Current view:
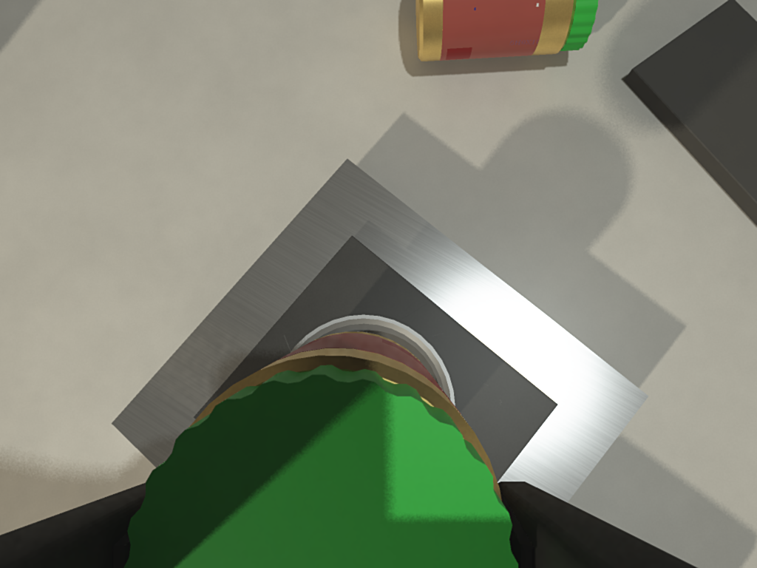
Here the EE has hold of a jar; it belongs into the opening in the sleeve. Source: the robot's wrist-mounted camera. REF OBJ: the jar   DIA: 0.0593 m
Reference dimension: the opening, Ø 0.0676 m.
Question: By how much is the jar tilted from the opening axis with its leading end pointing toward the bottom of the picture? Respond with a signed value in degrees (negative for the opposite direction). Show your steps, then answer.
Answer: Leading end at [353, 421]
50 mm back along its center line: [342, 469]
If it were straight, that would be at [331, 438]
The difference has a component of 30.6 px toward the bottom of the picture
At about 4.45 px/mm, that's 30.6 / 4.45 = 6.9 mm
Its tail end leans asin(6.9 / 50) = 8° that way, so its leading end points toward the top of the picture
Answer: -8
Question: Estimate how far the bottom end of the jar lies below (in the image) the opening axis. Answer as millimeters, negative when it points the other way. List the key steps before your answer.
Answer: Leading end at [353, 421], opening at [362, 406]
Gap along the axis ≈ 40.8 mm
Pushed straight in, it lands at [363, 413]
Its miss has a component of 7.2 px toward the bottom of the picture
Scale that way ≈ 2.54 px/mm
Offset = 7.2 / 2.54 = 2.8 mm
Answer: +2.8
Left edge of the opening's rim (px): [280, 406]
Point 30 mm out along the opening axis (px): [355, 410]
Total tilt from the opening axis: 9 degrees
